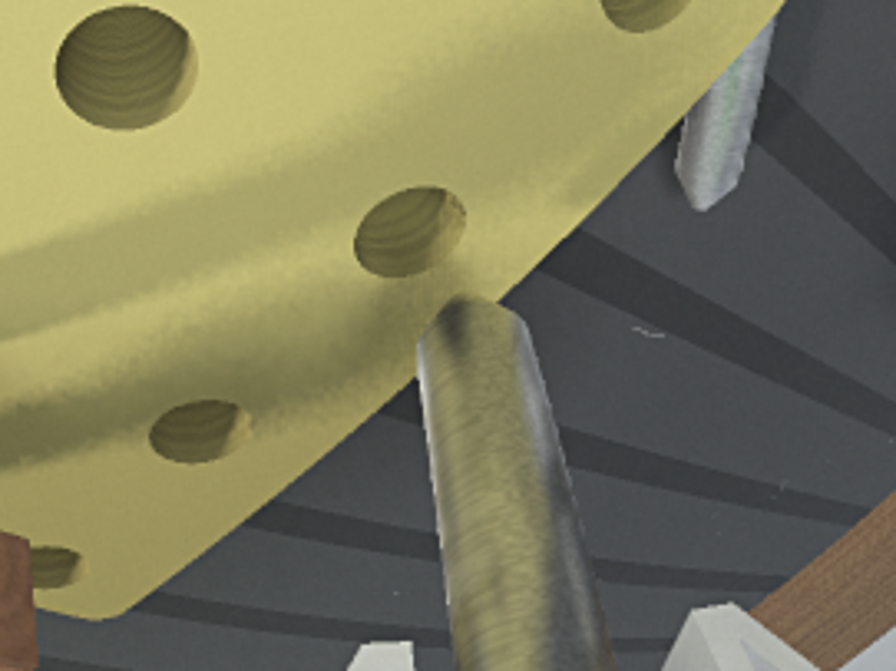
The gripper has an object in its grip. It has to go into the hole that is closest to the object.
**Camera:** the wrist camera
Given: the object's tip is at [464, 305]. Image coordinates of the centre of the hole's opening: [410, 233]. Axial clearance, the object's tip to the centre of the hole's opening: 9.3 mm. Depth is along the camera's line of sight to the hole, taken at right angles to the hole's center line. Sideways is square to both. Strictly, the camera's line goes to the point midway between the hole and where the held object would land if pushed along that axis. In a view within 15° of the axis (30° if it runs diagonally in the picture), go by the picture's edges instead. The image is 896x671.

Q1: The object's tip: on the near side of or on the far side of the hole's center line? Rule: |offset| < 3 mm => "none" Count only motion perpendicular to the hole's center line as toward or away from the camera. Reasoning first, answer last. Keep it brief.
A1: Tip at [464, 305], hole at [410, 233]
Gap along the axis ≈ 9.3 mm
Pushed straight in, it lands at [435, 250]
Its miss has a component of 26.5 px to the far side
Scale that way ≈ 5.93 px/mm
Offset = 26.5 / 5.93 = 4.5 mm
Answer: Far side

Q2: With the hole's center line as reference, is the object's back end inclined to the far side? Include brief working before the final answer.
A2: If it were straight, the object would be seen about 51° from end-on
It's seen about 40° from end-on
Its back end leans 51 - 40 = 11° to the near side, so its tip points to the far side
Answer: No

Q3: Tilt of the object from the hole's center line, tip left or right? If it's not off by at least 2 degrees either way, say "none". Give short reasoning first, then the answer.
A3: Tip at [464, 305]
30 mm back along its center line: [507, 518]
If it were straight, that would be at [576, 524]
The difference has a component of 58.2 px left
At about 11.4 px/mm, that's 58.2 / 11.4 = 5.1 mm
Its back end leans asin(5.1 / 30) = 10° that way, so its tip points right
Answer: Right
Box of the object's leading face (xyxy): [446, 291, 481, 318]
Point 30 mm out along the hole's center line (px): [511, 435]
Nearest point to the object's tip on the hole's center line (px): [438, 288]
